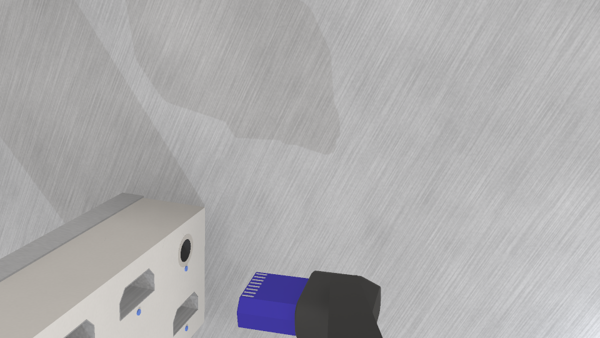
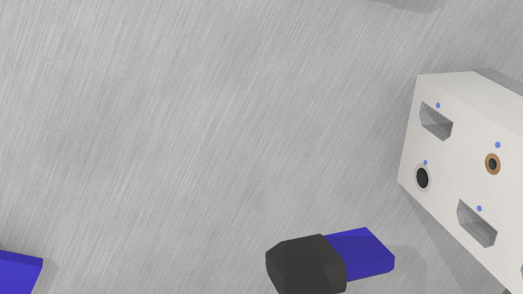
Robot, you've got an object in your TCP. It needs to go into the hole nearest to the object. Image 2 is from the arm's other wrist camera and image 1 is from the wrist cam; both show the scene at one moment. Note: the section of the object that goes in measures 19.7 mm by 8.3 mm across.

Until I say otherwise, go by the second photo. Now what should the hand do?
Tilt the object's tail end 3° toward the top of the picture, pivoting on its leading end. Twist it 7° clockwise, as seen from its tail end. Shift the object 3 mm toward the top of the picture and 4 mm nearer to the camera. Then push it straight in.
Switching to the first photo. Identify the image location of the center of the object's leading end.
(248, 295)
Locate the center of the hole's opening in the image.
(137, 291)
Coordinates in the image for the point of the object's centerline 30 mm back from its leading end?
(347, 309)
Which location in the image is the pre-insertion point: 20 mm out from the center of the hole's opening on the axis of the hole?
(195, 303)
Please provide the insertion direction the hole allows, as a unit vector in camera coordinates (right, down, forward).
[-0.96, -0.12, 0.25]
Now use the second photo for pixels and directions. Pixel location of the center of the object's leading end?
(379, 251)
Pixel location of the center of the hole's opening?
(474, 225)
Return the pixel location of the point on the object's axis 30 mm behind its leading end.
(297, 269)
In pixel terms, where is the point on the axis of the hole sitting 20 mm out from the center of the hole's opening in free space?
(426, 233)
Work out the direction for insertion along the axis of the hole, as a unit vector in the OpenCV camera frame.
[0.95, -0.10, 0.29]
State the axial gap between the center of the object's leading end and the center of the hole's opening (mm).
37 mm
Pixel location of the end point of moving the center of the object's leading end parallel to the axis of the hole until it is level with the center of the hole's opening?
(469, 235)
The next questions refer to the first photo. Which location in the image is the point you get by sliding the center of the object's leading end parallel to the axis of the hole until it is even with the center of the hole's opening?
(138, 275)
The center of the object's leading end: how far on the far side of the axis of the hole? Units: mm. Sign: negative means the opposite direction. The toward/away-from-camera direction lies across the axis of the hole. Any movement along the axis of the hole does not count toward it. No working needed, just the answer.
-2
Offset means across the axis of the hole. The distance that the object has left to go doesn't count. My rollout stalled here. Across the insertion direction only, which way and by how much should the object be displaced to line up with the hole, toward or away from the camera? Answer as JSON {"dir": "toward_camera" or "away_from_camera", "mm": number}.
{"dir": "away_from_camera", "mm": 2}
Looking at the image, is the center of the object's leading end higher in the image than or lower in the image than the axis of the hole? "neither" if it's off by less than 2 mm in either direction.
higher
